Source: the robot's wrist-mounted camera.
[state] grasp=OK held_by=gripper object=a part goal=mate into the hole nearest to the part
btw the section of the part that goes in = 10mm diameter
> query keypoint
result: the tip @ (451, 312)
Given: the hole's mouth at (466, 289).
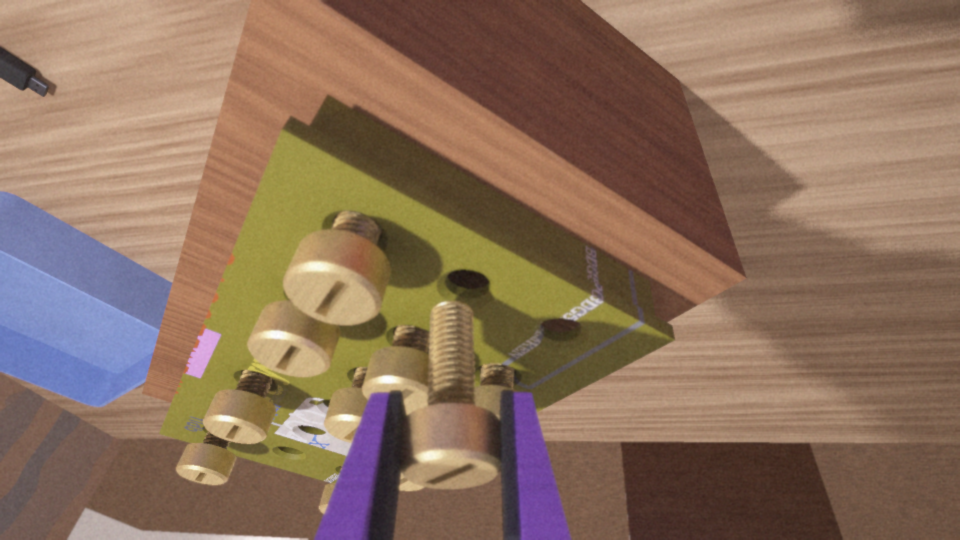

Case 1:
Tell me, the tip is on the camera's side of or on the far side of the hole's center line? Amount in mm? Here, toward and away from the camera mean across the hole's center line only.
2 mm to the far side
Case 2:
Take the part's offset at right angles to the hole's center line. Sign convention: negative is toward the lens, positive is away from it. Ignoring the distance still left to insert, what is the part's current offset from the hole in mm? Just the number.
2
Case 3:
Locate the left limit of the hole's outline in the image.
(443, 285)
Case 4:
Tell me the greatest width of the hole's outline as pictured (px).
46
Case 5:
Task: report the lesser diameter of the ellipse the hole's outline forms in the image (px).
29
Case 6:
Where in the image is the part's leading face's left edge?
(431, 311)
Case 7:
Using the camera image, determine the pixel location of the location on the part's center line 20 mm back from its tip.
(451, 392)
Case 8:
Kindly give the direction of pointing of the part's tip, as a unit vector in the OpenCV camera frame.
[-0.03, -0.76, 0.65]
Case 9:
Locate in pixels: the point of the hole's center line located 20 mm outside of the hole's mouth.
(456, 362)
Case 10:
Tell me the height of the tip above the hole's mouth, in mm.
6
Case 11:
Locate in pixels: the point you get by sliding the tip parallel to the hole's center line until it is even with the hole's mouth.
(455, 292)
